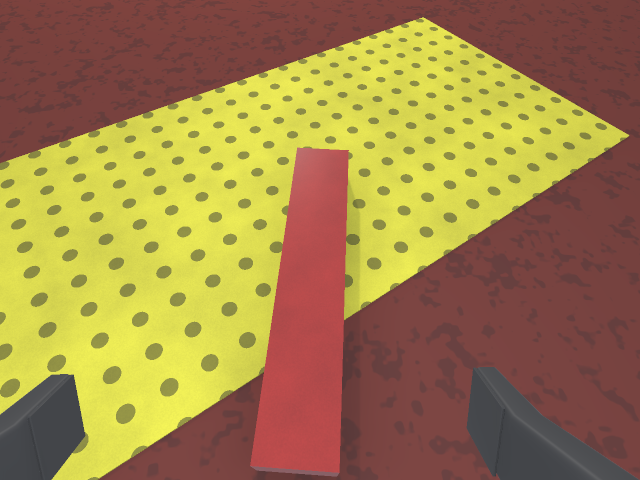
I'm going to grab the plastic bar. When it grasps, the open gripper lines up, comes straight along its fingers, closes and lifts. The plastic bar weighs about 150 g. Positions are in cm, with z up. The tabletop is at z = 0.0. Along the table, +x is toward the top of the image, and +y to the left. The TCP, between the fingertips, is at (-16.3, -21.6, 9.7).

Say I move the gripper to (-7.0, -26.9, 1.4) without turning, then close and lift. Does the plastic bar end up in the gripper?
No.
